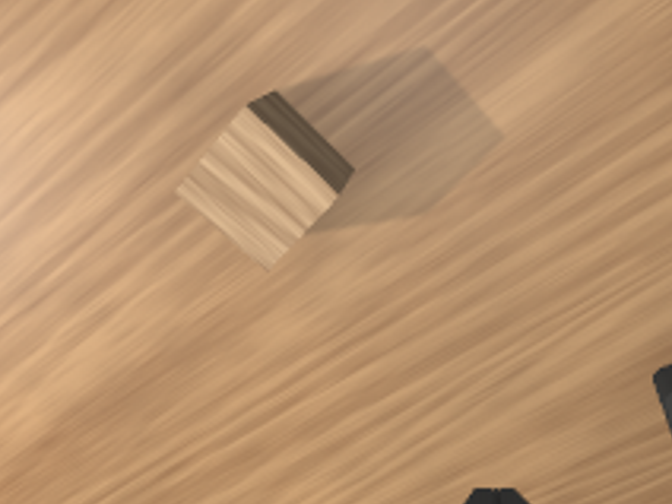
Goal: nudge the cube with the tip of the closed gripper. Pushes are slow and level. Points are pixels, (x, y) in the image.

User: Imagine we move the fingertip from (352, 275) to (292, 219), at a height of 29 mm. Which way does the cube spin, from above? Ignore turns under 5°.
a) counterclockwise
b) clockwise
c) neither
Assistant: c
